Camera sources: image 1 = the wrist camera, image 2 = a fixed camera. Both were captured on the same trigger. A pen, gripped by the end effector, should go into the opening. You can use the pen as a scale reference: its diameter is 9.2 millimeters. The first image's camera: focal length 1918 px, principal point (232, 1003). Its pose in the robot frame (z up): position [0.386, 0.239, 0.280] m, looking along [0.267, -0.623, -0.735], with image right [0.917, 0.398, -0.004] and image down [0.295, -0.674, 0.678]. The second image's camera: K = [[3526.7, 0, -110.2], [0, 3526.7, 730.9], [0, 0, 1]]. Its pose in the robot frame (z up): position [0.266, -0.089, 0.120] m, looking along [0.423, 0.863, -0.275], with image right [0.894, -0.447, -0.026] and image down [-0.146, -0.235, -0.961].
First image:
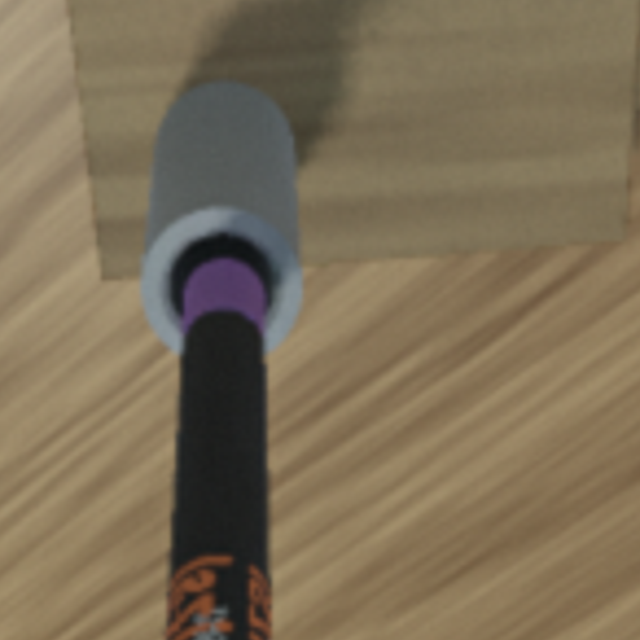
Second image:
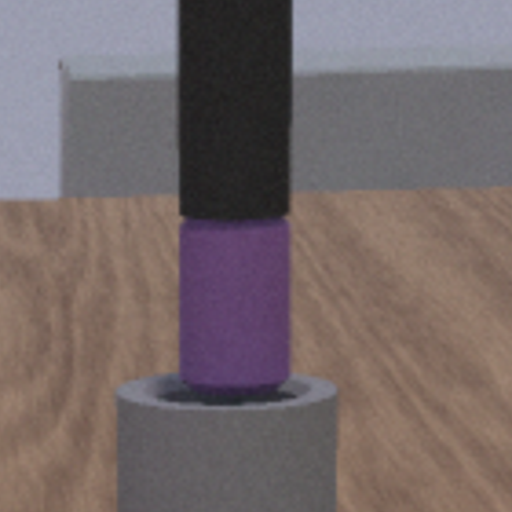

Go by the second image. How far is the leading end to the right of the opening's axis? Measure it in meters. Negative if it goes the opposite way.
+0.001
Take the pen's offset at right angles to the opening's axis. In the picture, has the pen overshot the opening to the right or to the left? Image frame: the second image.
It has overshot to the right.
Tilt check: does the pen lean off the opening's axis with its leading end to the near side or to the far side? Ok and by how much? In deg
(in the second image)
0°
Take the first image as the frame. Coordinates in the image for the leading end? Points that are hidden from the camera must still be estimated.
(224, 295)
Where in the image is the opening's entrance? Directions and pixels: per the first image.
(221, 290)
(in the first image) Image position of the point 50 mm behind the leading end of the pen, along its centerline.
(220, 511)
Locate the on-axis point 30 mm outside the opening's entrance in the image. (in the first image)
(219, 409)
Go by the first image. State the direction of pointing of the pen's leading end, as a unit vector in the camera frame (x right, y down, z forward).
[0.00, -0.68, 0.74]
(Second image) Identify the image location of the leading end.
(234, 387)
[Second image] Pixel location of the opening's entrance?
(226, 389)
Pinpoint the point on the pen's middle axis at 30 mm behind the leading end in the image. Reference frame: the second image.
(234, 19)
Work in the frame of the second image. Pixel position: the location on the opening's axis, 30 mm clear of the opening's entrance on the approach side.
(226, 21)
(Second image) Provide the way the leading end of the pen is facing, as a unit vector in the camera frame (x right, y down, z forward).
[0.03, 0.96, 0.28]
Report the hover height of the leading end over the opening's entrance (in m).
0.000 m
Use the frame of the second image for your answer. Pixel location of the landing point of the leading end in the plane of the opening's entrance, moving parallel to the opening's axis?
(234, 389)
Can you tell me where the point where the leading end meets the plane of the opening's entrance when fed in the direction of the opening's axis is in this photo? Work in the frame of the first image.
(224, 295)
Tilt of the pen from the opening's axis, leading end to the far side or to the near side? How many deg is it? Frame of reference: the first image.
0°
